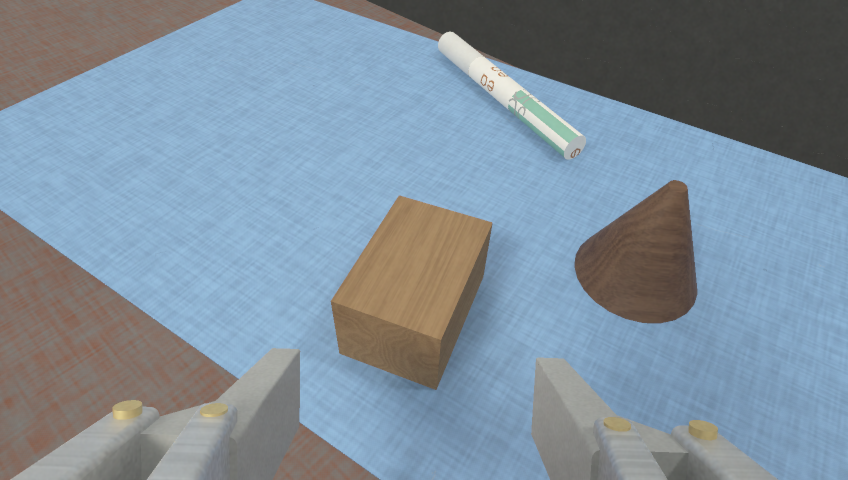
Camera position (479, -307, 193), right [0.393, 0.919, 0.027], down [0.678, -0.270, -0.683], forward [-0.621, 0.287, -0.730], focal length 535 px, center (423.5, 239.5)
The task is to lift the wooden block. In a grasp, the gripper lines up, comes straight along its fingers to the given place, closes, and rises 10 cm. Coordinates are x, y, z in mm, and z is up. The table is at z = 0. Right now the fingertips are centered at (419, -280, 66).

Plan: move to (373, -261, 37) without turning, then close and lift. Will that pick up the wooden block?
No.

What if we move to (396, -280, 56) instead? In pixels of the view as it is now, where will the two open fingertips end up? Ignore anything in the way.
(285, 337) and (487, 345)

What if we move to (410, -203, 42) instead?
(525, 320) and (701, 326)
